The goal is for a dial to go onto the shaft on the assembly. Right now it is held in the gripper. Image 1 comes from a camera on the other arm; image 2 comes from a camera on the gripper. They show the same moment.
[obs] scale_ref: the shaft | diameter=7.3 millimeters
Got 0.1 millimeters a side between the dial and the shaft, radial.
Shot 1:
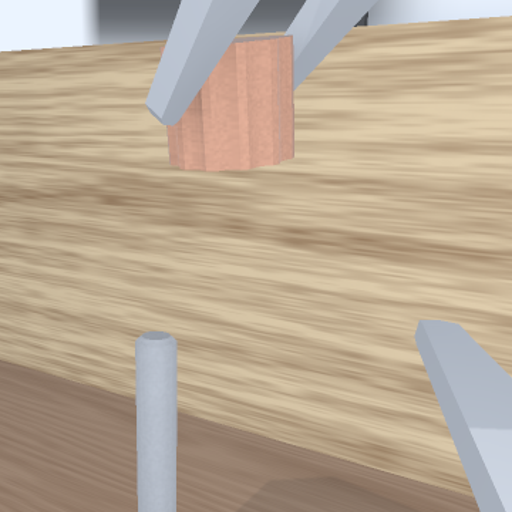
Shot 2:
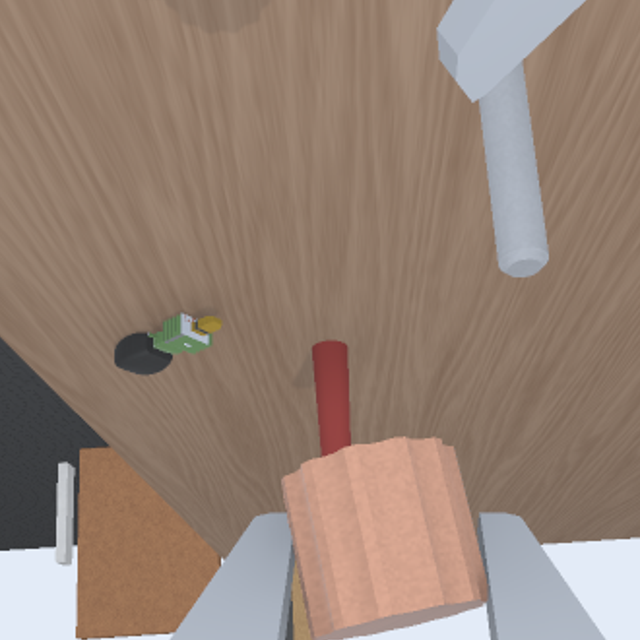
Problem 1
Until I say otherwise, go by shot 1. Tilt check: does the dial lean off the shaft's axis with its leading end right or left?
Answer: Right
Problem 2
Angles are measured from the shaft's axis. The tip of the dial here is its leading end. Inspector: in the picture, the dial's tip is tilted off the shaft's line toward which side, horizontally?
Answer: Right
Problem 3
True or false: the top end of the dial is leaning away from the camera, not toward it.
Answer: False
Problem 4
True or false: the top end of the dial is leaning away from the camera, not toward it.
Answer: False
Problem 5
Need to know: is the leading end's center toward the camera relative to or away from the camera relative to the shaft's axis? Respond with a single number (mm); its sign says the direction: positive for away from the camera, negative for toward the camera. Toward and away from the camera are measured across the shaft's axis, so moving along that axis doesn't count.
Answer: 20.8
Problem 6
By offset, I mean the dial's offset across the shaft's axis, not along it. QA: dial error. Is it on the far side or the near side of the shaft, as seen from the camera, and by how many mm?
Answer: Far side, 20.8 mm
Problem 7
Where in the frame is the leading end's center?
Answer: (232,157)
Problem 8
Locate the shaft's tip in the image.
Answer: (156,335)
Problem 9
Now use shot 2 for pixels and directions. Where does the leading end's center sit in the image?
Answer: (367,469)
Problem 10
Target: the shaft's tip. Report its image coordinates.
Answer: (524,268)
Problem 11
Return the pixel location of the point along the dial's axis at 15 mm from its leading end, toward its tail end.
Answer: (391,577)
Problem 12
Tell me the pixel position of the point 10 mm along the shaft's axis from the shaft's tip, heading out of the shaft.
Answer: (532,331)
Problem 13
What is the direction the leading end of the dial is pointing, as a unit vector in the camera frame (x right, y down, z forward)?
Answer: [-0.21, -0.95, 0.23]
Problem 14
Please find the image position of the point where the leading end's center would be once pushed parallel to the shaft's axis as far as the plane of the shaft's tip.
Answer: (354,276)
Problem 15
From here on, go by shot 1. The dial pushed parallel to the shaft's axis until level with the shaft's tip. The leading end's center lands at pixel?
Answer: (228,304)
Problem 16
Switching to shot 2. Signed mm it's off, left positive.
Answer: 24.5 mm
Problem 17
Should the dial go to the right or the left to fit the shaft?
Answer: It should go to the right.
